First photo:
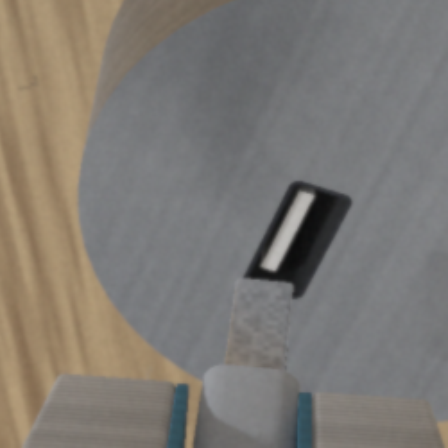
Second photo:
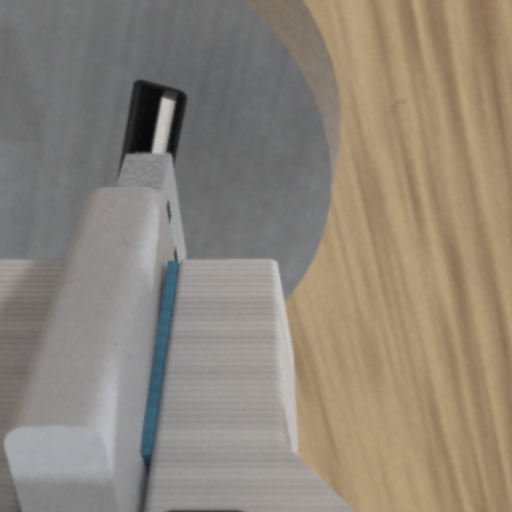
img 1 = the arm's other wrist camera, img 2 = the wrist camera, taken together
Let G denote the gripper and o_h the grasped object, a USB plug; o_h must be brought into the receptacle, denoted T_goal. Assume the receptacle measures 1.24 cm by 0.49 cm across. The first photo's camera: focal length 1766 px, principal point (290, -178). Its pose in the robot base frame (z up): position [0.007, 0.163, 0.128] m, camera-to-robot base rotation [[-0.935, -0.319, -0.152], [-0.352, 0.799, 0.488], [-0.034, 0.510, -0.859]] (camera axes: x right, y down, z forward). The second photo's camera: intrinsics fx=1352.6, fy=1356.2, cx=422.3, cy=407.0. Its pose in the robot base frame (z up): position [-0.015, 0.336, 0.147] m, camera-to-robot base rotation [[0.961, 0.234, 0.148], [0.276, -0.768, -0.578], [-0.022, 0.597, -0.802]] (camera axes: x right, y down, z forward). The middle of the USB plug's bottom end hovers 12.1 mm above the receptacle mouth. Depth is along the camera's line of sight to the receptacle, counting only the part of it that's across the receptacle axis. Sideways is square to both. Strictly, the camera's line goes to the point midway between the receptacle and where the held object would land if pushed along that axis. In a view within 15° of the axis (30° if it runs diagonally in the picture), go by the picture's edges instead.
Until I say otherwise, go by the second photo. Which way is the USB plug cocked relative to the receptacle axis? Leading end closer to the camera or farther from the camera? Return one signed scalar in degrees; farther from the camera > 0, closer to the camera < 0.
-0.9
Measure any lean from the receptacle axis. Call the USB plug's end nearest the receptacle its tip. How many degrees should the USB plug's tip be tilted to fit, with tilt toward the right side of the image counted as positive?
3.0°
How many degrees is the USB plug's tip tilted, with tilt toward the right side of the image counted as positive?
-3.0°
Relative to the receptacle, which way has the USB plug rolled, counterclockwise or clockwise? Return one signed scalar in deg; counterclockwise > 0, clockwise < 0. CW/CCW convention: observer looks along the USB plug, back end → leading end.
17.0
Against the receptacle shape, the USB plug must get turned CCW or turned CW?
CW
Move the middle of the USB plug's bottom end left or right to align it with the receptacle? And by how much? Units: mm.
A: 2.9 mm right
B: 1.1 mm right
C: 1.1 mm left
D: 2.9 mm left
D
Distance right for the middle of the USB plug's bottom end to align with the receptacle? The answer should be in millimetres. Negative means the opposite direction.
-2.9
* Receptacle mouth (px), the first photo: (296, 241)
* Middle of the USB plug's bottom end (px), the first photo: (260, 334)
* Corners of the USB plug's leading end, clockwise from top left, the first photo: (236, 275), (293, 281), (283, 391), (229, 385)
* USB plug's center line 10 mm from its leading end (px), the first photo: (249, 431)
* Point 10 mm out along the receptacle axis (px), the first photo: (292, 328)
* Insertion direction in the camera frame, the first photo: [0.03, -0.51, 0.86]
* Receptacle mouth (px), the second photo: (151, 140)
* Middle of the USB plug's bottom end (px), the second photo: (156, 206)
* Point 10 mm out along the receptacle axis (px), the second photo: (133, 184)
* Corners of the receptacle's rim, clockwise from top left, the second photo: (137, 82), (184, 94), (164, 196), (120, 185)
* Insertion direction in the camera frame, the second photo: [0.02, -0.60, 0.80]
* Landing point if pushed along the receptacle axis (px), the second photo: (177, 152)
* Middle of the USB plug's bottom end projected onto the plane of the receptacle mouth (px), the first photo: (267, 227)
